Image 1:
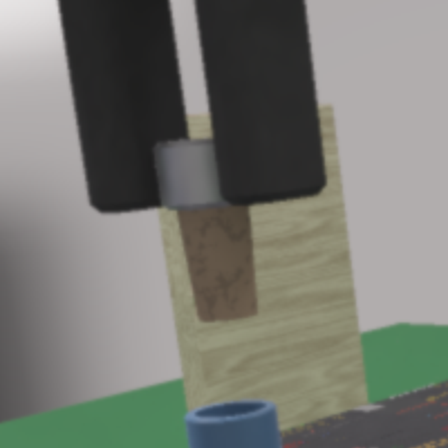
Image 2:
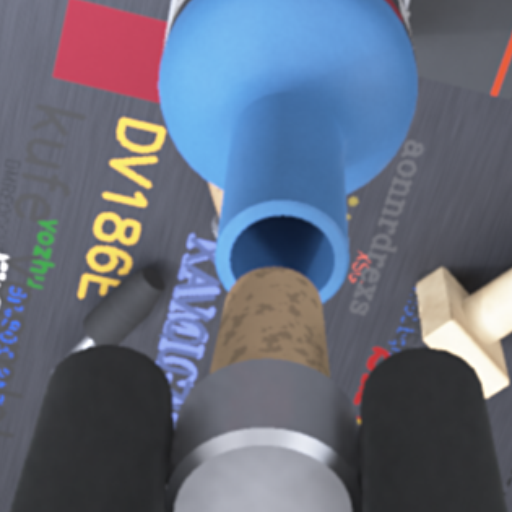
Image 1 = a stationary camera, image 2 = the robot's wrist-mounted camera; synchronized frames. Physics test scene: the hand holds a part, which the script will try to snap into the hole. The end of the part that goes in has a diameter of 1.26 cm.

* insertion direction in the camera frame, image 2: [-0.03, -0.40, 0.91]
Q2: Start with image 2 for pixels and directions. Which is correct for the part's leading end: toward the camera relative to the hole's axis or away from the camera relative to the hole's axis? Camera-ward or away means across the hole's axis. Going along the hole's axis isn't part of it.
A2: toward
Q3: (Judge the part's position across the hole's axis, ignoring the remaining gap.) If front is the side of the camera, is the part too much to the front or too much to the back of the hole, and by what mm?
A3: Too much to the front, 4.1 mm.
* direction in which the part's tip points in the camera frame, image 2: [-0.03, -0.40, 0.92]
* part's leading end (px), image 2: (273, 308)
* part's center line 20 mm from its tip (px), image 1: (212, 207)
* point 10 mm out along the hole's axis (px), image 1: (222, 356)
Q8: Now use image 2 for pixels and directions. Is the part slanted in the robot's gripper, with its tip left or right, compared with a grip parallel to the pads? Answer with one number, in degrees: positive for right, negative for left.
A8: 0
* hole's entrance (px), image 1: (230, 409)
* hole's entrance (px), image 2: (282, 260)
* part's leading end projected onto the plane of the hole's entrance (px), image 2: (277, 231)
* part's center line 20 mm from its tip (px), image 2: (267, 426)
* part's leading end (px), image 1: (228, 317)
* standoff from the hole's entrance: 16.5 mm
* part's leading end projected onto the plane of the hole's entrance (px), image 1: (240, 404)
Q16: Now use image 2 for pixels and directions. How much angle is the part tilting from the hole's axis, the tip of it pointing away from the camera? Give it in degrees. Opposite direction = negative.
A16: 0
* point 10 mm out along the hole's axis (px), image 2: (280, 306)
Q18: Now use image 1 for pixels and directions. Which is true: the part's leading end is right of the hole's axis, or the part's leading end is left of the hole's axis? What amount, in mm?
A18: 2.0 mm right
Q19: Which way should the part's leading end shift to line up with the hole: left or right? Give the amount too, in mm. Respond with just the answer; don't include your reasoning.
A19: 2.0 mm left
